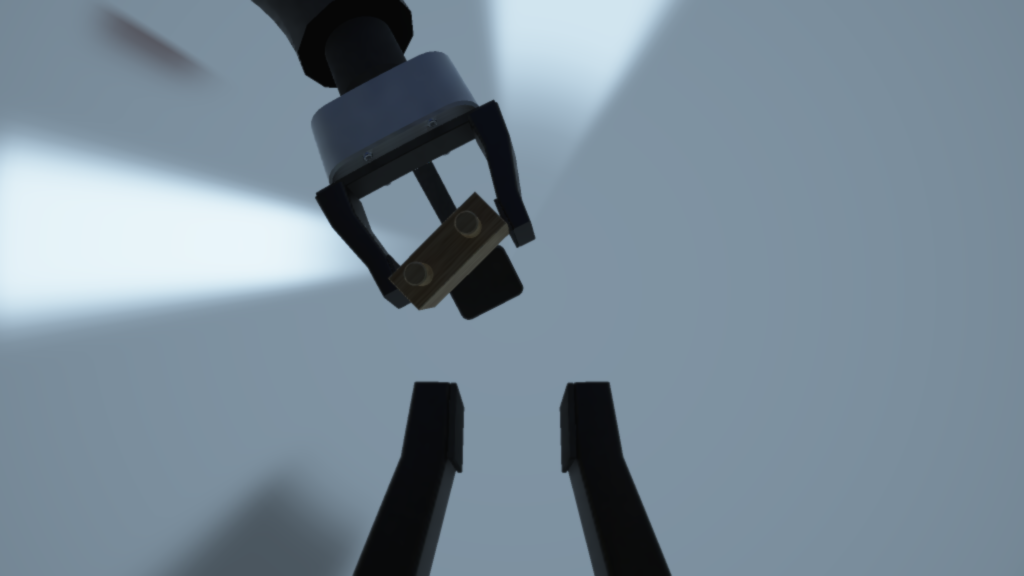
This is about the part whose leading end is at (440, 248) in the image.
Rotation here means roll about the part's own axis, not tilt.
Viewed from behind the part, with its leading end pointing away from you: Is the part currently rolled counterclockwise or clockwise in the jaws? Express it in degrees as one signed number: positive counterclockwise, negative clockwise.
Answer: -17

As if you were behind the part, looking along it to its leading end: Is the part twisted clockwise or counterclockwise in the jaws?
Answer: clockwise
